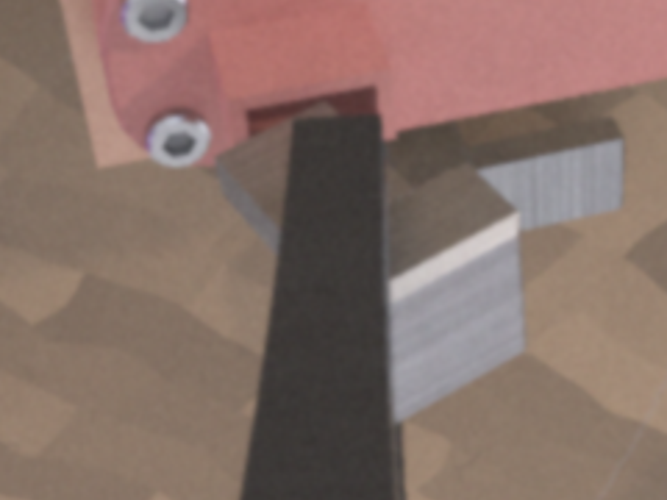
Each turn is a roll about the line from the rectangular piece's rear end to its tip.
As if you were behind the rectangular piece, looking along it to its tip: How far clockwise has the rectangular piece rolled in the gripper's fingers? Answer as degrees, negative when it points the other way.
-3
